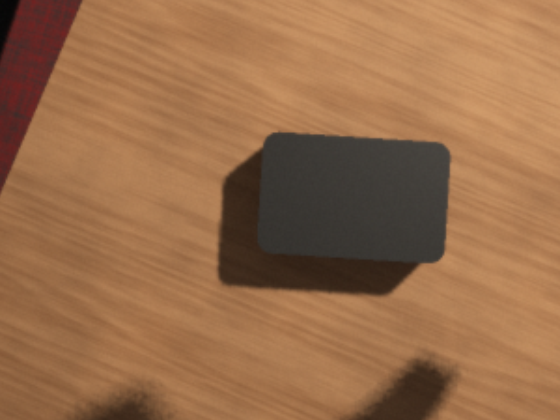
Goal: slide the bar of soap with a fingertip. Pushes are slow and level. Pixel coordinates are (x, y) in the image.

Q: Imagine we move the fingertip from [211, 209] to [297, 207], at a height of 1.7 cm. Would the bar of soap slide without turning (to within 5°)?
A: Yes.
